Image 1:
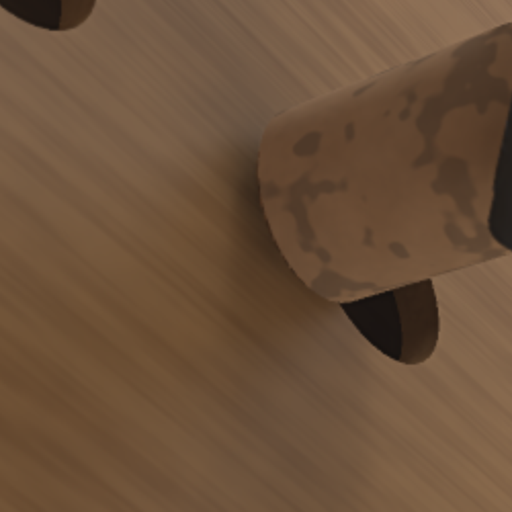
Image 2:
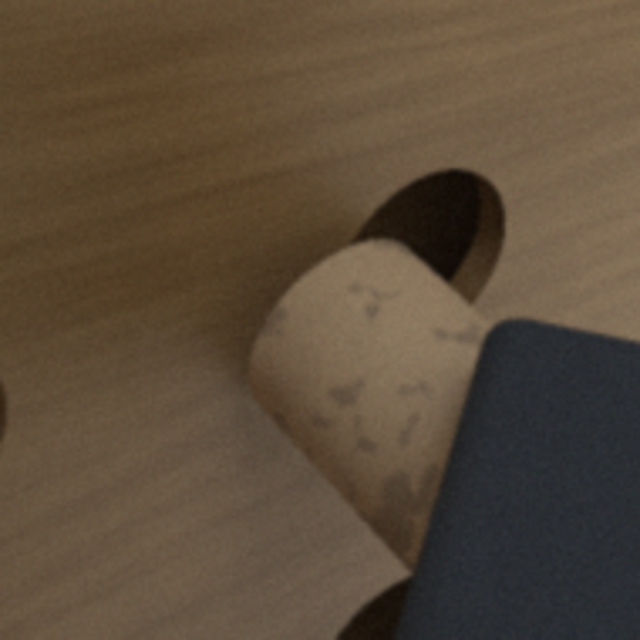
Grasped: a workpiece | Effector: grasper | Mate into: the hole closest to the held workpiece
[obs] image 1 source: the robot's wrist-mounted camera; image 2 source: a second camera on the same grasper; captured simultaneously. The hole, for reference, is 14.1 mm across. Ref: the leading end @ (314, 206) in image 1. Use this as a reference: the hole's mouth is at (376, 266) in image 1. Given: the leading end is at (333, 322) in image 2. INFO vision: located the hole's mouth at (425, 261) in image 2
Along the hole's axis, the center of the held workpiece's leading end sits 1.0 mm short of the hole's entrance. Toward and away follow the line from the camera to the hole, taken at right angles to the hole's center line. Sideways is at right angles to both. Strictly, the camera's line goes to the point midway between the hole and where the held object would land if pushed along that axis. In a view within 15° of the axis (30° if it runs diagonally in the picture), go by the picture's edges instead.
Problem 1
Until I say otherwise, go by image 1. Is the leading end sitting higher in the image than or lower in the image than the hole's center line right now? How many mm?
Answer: higher, 5.4 mm
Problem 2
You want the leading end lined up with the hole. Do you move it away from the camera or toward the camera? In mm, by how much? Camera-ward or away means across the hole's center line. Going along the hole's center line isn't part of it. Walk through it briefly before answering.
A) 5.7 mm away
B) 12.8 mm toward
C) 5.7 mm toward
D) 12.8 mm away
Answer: Image 1: leading end at (314, 206), hole at (376, 266)
Image 2: leading end at (333, 322), hole at (425, 261)
Let g be the gap along the axis, d the offset away from image 1's camera, and s the offset downward in image 1
s ≈ -5.4 mm
In image 1 it looks -1.8 mm out along the axis: 0.89 g + 0.46 d + 0.01 s = -1.8
In image 2 it looks 6.6 mm across the axis (down is positive): -0.98 d - 0.19 s = 6.6
Solving: g = 1.0 mm, d = -5.7 mm
=> A
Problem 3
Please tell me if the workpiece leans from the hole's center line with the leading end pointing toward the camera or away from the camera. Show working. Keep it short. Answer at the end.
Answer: If it were straight, the workpiece would be seen about 62° from end-on
It's seen about 58° from end-on
Its rear end leans 62 - 58 = 4° toward the camera, so its leading end points away from the camera
=> away
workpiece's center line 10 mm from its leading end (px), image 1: (446, 161)
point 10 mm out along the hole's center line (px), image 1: (499, 204)
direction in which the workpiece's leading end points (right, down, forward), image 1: [-0.75, 0.31, 0.59]
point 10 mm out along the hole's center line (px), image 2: (509, 330)
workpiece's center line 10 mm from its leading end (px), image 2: (424, 412)
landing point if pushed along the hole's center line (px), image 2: (325, 314)
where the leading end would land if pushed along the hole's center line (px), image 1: (301, 213)
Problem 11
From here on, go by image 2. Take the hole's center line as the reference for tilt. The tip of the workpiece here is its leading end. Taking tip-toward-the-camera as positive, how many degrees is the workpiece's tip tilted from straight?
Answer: 9 degrees
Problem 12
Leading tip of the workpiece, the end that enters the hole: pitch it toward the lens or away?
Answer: Away
